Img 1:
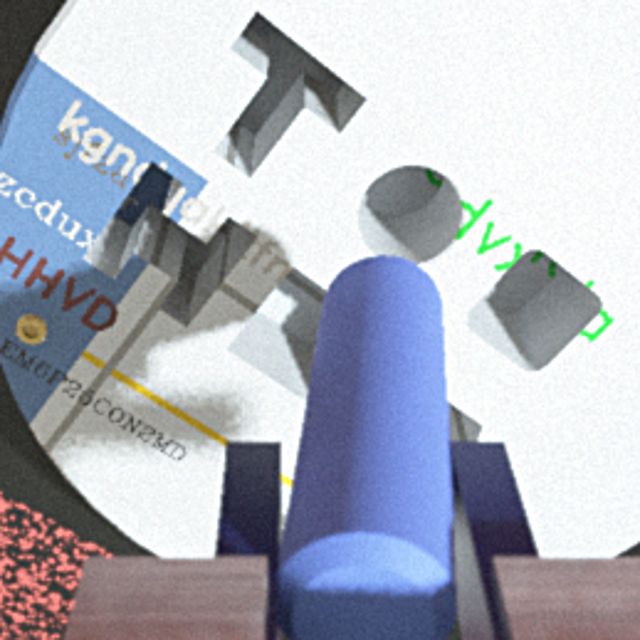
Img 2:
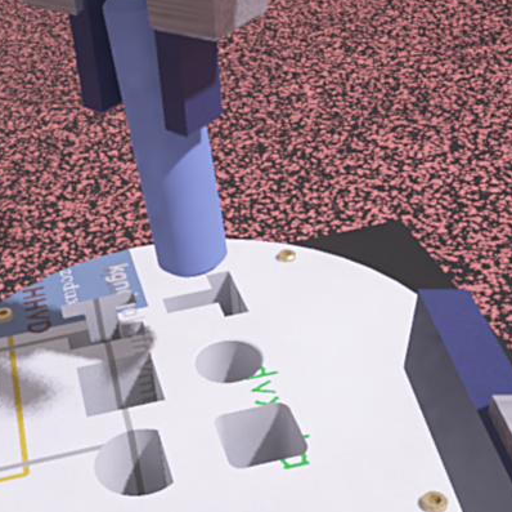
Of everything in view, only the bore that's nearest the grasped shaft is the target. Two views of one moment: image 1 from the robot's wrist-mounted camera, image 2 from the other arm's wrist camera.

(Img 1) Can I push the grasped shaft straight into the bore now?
No. Swing the grasped shaft's tail end 5° to the right, pivoting on its tip. Move the grasped shaft 6.5 mm to the right and 0.6 mm toward the viewer. Then push it straight in.
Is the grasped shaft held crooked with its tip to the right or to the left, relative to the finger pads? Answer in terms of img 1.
right
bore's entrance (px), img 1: (409, 217)
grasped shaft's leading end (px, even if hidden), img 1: (383, 305)
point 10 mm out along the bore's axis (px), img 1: (415, 241)
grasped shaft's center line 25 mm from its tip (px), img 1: (377, 394)
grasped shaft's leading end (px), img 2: (193, 263)
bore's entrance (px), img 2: (228, 359)
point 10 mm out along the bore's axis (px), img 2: (225, 328)
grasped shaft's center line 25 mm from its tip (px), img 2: (175, 167)
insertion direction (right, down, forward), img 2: [0.13, 0.81, 0.57]
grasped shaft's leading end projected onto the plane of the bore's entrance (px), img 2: (203, 355)
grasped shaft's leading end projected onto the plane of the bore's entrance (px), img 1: (371, 230)
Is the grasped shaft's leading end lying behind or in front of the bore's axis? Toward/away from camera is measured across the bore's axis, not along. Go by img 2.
behind
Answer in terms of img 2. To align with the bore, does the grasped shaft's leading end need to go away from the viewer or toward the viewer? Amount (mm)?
toward, 2.5 mm
